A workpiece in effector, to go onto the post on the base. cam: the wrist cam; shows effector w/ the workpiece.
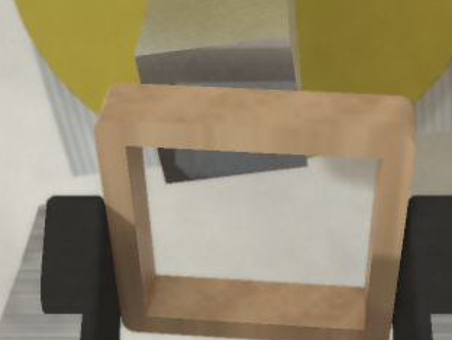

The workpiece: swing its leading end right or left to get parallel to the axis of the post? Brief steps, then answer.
Leading end at [259, 202]
10 mm back along its center line: [251, 263]
If it were straight, that would be at [259, 256]
The difference has a component of 7.8 px left
At about 9.24 px/mm, that's 7.8 / 9.24 = 0.8 mm
Its tail end leans asin(0.8 / 10) = 5° that way, so its leading end points right
Answer: left
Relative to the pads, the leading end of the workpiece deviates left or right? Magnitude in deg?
right, 5°
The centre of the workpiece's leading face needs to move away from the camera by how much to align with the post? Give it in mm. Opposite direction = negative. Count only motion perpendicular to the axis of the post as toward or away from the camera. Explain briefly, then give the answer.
Leading end at [259, 202], post at [224, 113]
Gap along the axis ≈ 3.2 mm
Pushed straight on, it lands at [259, 187]
Its miss has a component of 72.5 px farther from the camera
Scale that way ≈ 7.27 px/mm
Offset = 72.5 / 7.27 = 10.0 mm
Answer: -10.0
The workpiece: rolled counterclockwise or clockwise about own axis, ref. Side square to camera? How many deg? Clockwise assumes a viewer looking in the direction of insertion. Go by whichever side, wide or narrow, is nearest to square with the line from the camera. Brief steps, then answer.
Across its leading end, its midline runs from [121, 195] to [399, 210]
Square to the camera, that would run from [120, 184] to [397, 220]
So it's rolled about 6° counterclockwise
Answer: counterclockwise, 6°
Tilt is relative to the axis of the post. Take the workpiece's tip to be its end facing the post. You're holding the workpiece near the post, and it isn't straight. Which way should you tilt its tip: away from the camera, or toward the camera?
away
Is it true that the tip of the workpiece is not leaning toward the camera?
No
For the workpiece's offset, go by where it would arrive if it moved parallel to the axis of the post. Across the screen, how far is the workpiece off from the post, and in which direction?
4.2 mm to the right
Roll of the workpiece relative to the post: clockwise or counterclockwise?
clockwise
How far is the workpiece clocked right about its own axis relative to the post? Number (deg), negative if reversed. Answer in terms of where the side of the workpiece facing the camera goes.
8
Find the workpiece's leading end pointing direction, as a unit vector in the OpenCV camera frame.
[0.09, -0.66, 0.75]
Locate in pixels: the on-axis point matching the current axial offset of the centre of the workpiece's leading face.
[223, 128]
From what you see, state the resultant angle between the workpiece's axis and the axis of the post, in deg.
8°
